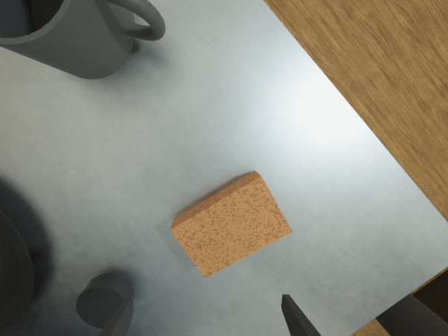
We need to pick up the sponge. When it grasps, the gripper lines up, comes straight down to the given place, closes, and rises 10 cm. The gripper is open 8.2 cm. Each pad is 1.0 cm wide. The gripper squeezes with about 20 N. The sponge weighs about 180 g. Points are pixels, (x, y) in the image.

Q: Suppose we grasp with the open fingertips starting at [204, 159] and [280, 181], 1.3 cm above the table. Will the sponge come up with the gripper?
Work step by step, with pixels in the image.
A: Way in: clear.
The fingers overlap it by 1.7 cm from their tips.
They meet a corner or a slope.
That's too steep for friction to hold.
Answer: No
